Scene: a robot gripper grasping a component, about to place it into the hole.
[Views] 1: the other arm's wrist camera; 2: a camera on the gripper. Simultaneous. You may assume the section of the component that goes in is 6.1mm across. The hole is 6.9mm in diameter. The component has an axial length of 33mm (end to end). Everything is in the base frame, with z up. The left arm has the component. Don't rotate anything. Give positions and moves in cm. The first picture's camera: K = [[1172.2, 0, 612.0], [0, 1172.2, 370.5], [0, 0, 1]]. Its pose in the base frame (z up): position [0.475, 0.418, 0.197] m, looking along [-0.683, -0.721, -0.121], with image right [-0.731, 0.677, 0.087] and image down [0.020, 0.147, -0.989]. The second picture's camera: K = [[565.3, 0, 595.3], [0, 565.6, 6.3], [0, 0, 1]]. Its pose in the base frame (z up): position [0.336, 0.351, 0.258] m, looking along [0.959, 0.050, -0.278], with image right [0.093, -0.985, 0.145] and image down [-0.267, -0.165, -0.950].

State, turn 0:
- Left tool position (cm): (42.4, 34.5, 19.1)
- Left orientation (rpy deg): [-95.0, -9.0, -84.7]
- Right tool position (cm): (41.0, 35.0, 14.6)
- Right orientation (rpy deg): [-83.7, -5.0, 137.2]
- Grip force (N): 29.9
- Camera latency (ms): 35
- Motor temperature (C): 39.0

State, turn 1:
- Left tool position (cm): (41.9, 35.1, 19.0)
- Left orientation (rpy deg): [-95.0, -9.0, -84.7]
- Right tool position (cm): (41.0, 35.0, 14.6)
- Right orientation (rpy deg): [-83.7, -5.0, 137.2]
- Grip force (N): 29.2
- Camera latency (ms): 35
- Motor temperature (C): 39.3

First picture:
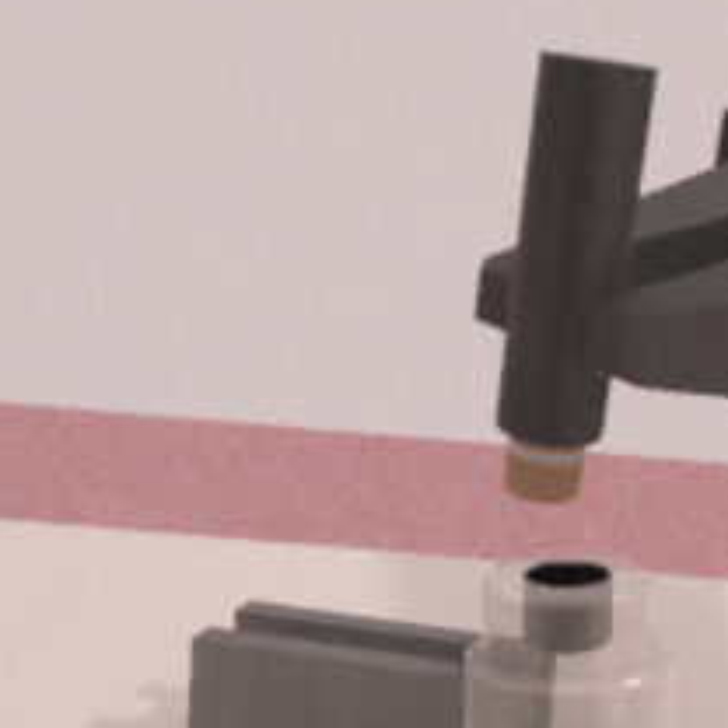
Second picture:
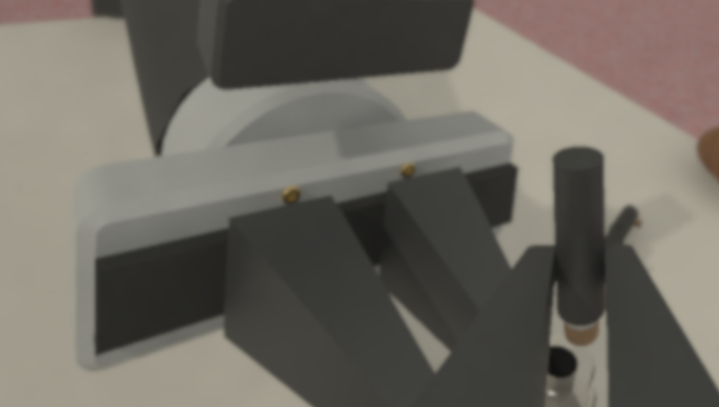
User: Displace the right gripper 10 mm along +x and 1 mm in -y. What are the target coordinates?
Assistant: (42.0, 34.9, 14.6)
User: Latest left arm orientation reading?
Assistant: [-95.0, -9.0, -84.7]
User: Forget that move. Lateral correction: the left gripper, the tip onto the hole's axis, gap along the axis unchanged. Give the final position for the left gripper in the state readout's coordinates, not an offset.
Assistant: (41.9, 35.4, 19.0)
